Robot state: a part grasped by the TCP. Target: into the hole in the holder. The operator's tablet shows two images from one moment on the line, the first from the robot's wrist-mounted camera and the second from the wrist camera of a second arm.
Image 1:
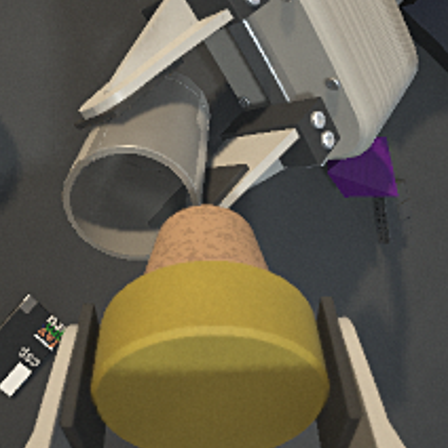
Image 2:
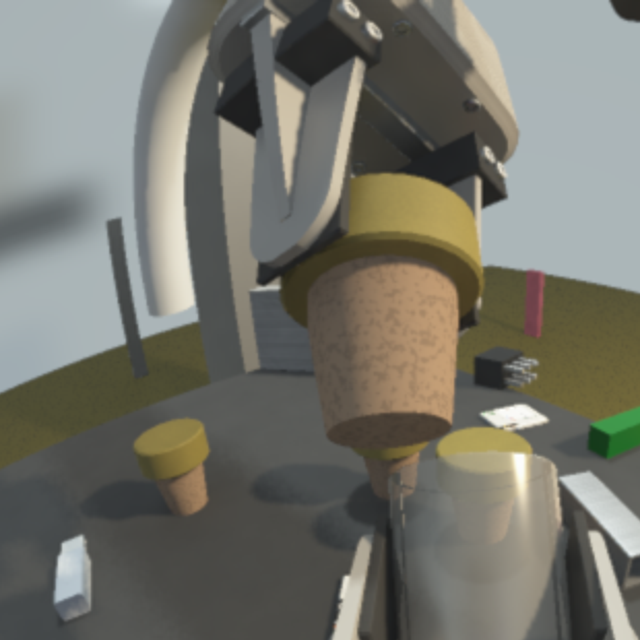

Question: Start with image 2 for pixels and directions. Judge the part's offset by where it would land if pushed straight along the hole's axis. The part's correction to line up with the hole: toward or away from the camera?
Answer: Away

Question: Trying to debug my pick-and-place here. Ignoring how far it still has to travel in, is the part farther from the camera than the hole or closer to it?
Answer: Closer

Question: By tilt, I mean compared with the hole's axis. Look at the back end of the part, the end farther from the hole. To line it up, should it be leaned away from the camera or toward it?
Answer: Away

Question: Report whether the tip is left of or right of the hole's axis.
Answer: left

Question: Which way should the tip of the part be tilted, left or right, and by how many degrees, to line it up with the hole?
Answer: Left, 2.2 degrees

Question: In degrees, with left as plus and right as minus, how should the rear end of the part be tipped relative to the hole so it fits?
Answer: -2.2°
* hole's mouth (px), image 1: (130, 207)
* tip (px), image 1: (205, 245)
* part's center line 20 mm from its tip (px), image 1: (207, 304)
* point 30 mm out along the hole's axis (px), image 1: (106, 292)
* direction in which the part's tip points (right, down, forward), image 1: [-0.03, -0.66, 0.75]
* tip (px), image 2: (389, 432)
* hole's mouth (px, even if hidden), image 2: (472, 475)
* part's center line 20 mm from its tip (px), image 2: (383, 338)
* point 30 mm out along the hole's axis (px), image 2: (463, 348)
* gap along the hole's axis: 6 mm
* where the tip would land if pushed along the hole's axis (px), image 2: (390, 464)
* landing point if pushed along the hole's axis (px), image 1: (207, 230)
